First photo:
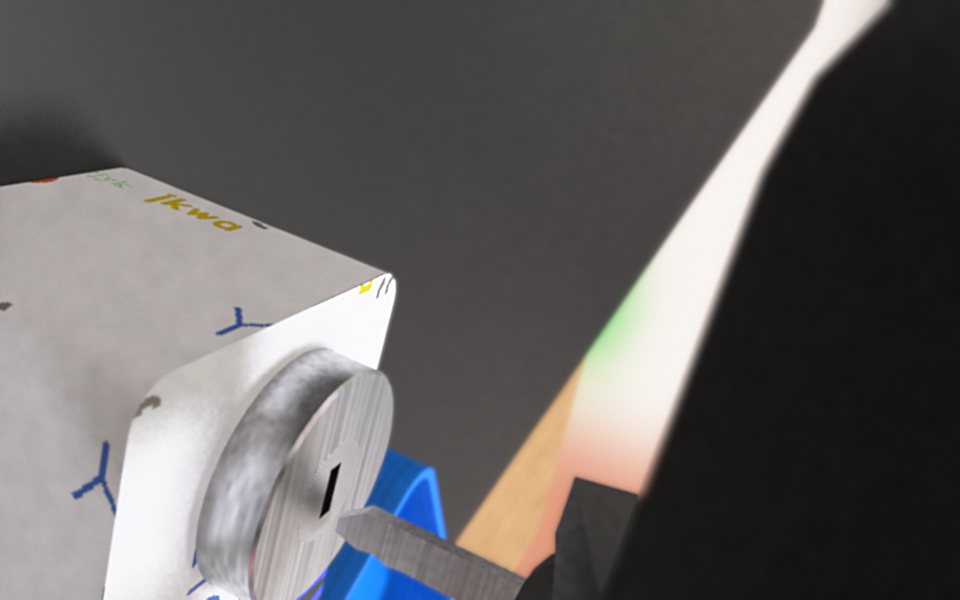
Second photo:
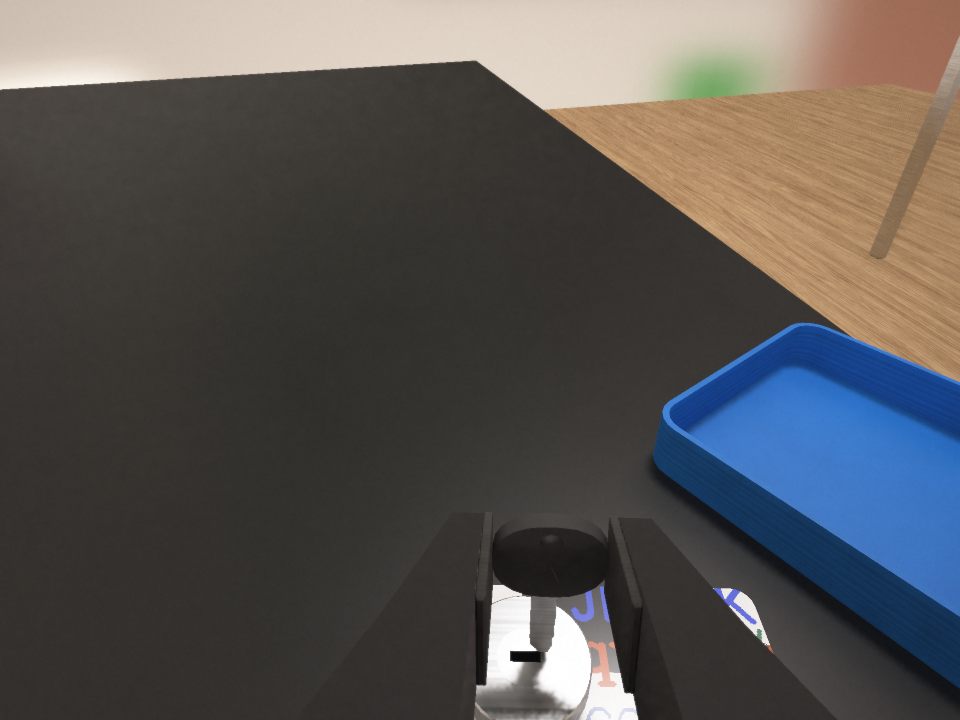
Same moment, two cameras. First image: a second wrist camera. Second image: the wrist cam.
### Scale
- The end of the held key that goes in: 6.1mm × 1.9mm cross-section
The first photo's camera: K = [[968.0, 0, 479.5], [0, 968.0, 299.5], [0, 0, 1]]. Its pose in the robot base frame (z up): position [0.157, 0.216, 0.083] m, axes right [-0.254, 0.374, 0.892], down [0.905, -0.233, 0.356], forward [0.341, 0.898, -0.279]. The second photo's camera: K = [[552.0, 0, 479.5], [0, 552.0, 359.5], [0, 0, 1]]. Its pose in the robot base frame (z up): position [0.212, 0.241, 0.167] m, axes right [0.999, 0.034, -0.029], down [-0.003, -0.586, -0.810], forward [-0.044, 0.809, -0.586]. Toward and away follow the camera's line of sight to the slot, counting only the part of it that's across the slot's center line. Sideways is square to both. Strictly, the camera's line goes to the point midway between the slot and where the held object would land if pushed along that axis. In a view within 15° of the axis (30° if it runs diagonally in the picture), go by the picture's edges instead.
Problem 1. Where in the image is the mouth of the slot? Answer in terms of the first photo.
(329, 490)
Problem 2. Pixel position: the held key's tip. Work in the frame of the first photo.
(341, 521)
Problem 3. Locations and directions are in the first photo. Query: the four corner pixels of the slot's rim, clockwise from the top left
(330, 469), (341, 461), (329, 510), (318, 519)
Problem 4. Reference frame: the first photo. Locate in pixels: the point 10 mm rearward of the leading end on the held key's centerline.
(420, 559)
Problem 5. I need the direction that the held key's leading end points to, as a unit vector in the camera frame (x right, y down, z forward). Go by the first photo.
[-0.89, -0.35, 0.27]
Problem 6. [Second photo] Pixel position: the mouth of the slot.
(525, 656)
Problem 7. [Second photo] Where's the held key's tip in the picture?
(543, 647)
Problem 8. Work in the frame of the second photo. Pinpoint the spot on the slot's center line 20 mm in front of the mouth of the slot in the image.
(527, 604)
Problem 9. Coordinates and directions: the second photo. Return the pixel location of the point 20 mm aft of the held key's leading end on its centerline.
(547, 593)
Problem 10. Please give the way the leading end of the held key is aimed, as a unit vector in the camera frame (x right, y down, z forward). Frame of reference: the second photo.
[0.03, 0.81, 0.58]
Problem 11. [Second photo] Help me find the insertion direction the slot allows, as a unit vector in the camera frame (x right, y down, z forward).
[0.03, 0.81, 0.59]
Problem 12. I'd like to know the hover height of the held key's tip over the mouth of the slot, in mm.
1.7
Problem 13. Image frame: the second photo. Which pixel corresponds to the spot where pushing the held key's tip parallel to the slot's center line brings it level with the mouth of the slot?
(542, 651)
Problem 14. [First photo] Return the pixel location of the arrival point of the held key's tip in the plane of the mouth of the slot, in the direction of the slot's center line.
(328, 514)
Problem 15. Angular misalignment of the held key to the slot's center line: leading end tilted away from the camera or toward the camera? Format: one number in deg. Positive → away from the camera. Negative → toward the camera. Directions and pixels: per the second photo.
0
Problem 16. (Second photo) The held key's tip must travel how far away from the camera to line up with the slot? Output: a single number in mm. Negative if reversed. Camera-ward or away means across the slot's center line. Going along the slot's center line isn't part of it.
-1.6
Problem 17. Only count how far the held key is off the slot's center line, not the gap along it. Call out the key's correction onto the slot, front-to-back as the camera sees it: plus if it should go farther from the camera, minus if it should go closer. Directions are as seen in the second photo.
-1.6 mm
